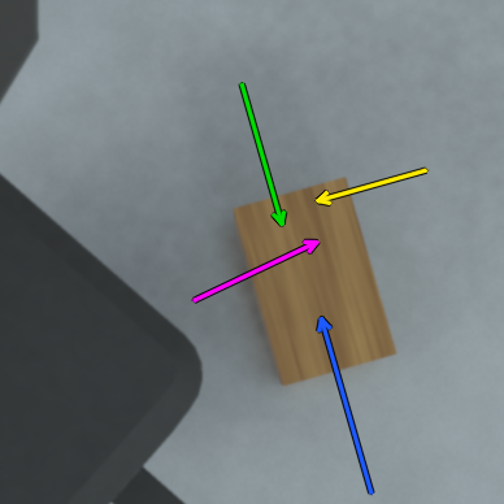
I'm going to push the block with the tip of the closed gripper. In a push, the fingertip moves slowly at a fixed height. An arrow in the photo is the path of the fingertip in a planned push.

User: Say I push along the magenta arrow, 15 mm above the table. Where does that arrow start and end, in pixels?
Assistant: From (194, 300) to (316, 242)

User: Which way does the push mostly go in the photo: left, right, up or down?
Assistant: right

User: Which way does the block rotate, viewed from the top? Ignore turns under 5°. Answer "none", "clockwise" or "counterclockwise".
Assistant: clockwise
